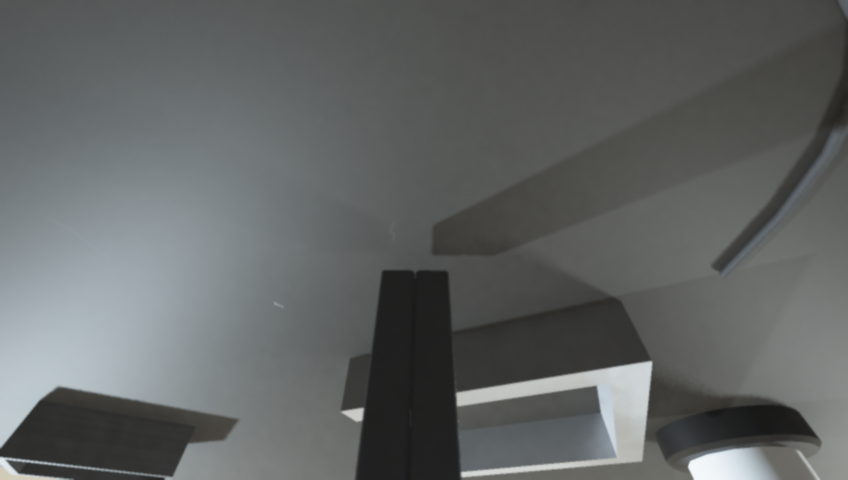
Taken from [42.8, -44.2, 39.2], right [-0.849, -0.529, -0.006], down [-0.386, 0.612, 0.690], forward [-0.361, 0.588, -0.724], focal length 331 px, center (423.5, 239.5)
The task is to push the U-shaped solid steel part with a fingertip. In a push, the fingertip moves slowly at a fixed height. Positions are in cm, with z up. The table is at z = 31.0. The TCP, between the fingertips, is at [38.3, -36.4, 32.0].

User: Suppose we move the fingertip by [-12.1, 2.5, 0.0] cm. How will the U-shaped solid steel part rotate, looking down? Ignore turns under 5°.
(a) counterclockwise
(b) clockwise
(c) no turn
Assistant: b

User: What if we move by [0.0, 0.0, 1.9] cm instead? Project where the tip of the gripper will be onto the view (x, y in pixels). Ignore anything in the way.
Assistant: [413, 331]

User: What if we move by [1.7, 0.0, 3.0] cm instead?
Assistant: [356, 349]

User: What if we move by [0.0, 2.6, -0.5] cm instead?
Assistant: [382, 308]
